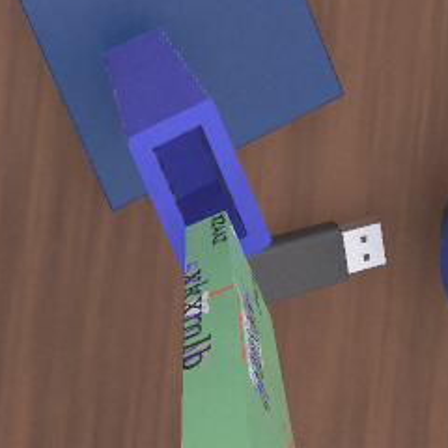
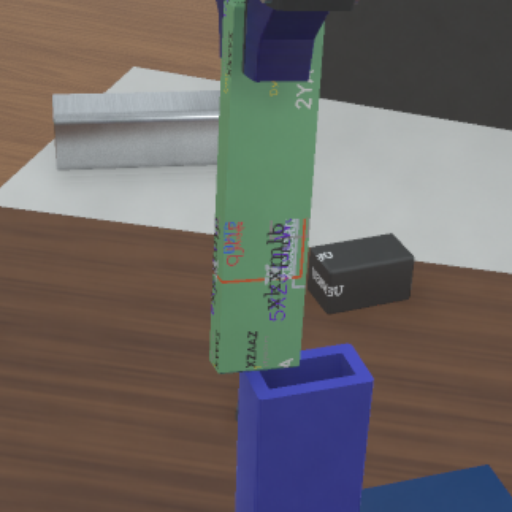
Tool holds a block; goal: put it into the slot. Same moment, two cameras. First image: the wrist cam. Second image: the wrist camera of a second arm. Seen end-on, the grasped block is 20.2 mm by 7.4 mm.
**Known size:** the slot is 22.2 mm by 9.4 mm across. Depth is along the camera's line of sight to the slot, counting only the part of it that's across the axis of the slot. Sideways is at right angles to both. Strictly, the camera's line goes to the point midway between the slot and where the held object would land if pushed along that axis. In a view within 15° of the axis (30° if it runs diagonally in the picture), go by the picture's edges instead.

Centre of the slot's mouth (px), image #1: (200, 192)
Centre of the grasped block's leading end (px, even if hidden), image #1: (228, 270)
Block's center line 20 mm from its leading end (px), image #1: (235, 347)
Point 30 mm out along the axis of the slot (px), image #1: (246, 289)
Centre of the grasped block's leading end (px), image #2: (254, 365)
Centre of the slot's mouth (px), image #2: (306, 370)
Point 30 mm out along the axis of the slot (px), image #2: (313, 264)
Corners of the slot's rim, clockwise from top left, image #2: (256, 366), (342, 352), (356, 374), (269, 389)
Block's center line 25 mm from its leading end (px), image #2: (259, 266)
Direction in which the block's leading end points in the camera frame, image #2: [-0.06, 0.91, 0.40]
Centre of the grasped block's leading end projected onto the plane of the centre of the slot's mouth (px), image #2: (253, 376)
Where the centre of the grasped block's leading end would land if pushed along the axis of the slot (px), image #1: (223, 260)
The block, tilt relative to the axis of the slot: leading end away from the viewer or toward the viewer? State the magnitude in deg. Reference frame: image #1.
5 deg away
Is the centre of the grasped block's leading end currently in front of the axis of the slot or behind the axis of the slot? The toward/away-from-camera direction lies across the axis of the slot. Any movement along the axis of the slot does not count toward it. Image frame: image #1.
Behind
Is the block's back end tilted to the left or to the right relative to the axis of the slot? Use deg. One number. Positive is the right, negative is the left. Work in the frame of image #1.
-10
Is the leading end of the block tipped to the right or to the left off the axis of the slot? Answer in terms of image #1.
Right
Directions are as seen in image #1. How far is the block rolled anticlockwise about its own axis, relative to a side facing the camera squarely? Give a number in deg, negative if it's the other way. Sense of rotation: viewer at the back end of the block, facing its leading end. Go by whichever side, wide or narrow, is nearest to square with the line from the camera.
18
